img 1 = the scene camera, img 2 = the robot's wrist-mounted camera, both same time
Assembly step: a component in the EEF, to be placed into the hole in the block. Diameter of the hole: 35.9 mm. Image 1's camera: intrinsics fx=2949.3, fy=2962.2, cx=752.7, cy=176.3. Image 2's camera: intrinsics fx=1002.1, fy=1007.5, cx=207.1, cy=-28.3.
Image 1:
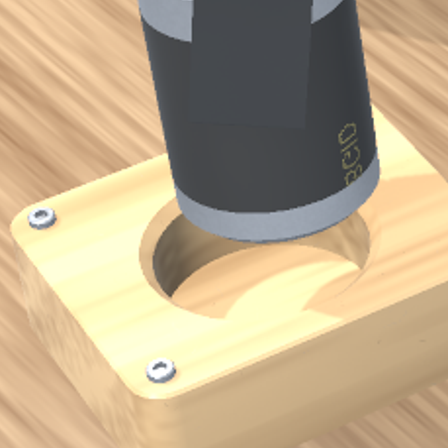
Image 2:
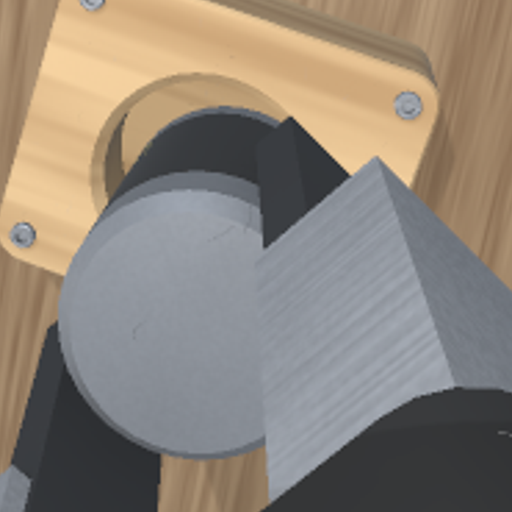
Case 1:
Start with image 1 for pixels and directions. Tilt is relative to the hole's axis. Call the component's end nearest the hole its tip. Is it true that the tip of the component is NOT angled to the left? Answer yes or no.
yes
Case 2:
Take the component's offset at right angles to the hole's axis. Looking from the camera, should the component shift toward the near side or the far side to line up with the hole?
Near side
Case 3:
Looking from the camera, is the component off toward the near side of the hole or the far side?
Far side
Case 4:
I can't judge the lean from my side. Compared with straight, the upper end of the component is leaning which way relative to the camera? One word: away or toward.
away
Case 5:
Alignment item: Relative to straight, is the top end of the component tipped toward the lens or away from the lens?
The top end is tipped 5° away from the lens.
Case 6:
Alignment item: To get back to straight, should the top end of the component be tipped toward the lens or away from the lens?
The top end should be tipped 5° toward the lens.
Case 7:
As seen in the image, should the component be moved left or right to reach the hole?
Left
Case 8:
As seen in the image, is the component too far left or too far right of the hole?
Too far right
